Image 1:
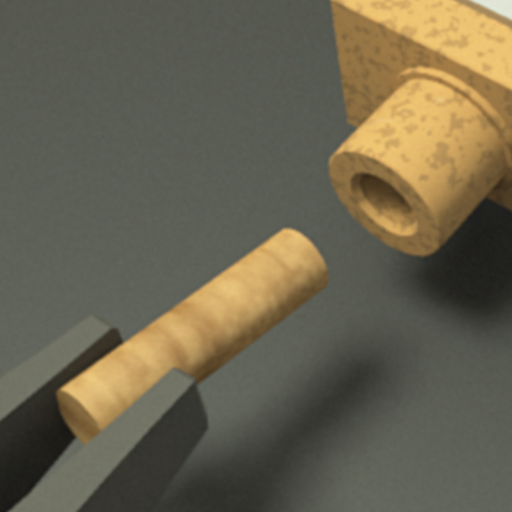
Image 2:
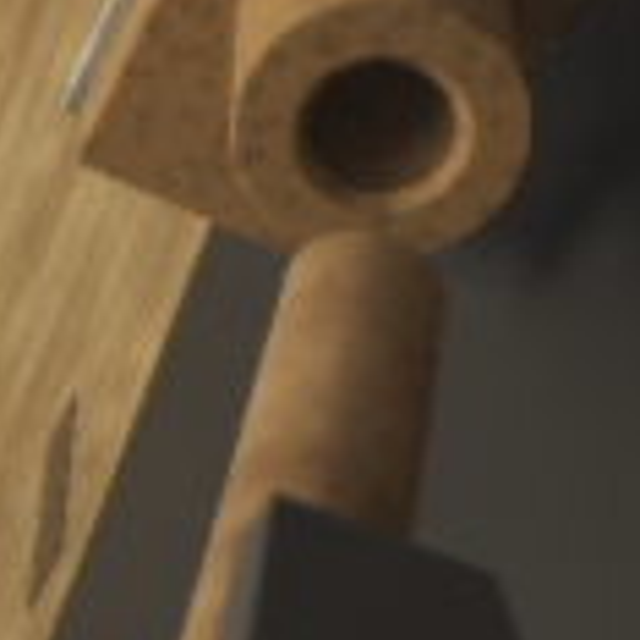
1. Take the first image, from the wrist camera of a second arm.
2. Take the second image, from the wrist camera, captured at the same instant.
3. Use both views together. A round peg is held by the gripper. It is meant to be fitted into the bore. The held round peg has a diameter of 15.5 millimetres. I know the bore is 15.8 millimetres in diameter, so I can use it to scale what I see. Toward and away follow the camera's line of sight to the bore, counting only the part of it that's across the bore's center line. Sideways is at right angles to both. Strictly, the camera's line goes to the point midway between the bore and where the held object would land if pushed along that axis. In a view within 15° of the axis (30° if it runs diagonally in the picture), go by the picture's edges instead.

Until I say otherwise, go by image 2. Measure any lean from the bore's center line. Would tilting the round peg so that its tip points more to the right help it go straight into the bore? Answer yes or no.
no
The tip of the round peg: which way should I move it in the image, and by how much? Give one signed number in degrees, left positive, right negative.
10°
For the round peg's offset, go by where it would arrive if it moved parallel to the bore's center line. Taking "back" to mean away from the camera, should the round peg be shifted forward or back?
forward
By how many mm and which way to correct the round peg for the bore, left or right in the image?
3 mm right
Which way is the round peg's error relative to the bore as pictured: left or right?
Left
